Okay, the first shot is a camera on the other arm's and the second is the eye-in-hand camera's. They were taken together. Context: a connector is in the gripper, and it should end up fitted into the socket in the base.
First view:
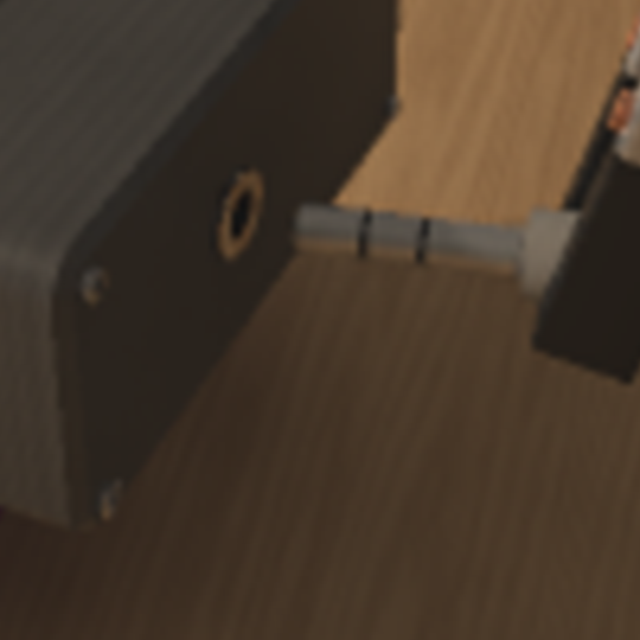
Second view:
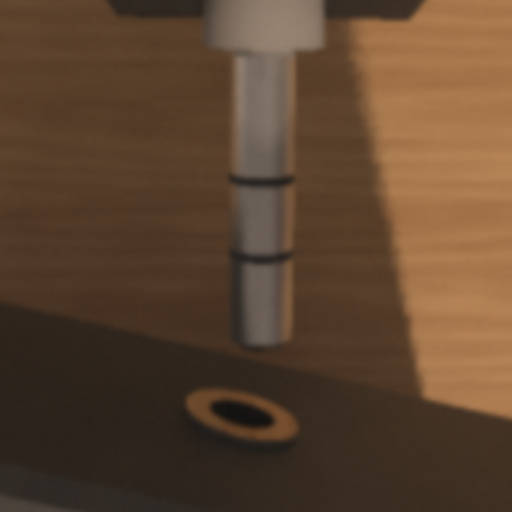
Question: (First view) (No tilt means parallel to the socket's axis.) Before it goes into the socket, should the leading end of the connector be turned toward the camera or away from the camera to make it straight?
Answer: away
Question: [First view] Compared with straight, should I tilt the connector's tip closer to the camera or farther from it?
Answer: Farther from the camera.
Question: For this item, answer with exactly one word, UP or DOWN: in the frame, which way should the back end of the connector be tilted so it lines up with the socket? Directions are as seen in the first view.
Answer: DOWN
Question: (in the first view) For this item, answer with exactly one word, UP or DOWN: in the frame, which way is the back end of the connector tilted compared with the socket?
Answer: UP
